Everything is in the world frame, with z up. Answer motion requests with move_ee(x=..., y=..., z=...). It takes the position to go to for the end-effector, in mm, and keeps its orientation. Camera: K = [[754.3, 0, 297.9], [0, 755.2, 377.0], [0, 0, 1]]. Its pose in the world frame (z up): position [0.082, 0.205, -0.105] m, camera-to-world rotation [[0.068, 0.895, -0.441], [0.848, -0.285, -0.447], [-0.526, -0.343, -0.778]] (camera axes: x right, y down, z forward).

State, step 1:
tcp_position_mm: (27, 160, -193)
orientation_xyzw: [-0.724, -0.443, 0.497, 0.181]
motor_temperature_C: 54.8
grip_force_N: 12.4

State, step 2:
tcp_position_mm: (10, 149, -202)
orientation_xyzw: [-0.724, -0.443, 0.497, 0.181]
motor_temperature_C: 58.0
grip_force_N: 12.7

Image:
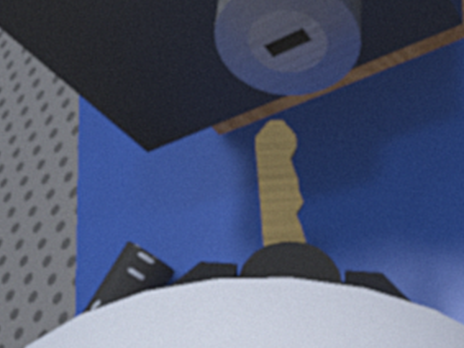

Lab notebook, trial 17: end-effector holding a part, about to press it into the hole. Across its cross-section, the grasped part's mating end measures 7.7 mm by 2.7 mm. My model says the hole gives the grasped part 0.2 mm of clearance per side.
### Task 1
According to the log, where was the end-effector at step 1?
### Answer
(27, 160, -193)
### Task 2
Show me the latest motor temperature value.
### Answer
58.0 C
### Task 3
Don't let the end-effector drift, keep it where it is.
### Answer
move_ee(x=10, y=149, z=-202)
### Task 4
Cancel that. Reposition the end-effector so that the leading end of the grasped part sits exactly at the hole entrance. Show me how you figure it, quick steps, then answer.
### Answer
Now at (10, 149, -202)
Move by (-8, 8, 7)
x: 10 - 8 = 2
y: 149 + 8 = 157
z: -202 + 7 = -195
Final answer: move_ee(x=2, y=157, z=-195)
